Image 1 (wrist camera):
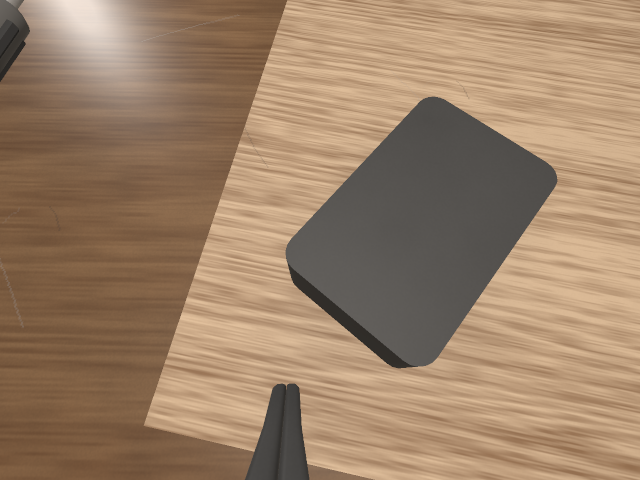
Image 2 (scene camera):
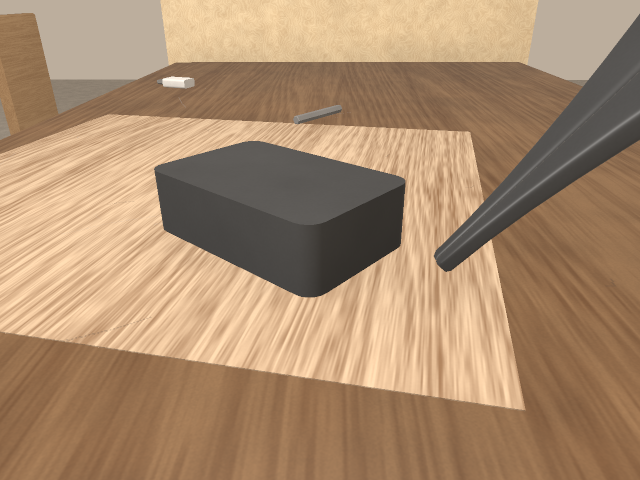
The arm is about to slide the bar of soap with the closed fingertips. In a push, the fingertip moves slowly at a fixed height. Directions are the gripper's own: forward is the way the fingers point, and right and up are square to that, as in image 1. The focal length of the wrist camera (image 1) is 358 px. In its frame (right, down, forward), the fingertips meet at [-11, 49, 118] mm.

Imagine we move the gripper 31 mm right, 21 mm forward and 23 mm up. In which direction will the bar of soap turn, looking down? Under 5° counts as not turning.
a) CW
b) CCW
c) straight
c

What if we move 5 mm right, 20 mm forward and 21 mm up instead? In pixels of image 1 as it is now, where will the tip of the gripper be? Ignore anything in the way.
[302, 301]
